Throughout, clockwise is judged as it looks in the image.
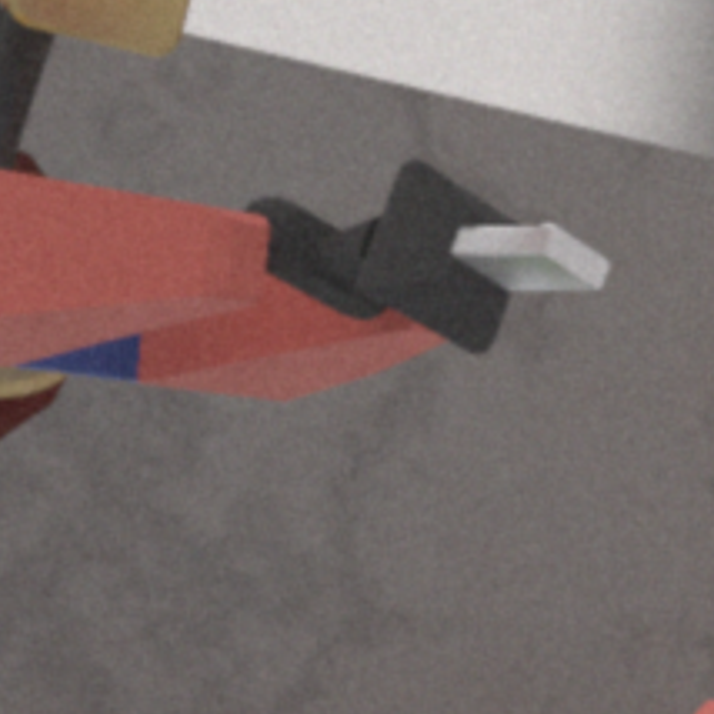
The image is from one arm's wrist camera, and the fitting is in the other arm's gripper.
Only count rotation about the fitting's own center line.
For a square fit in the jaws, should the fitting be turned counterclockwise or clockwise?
Counterclockwise
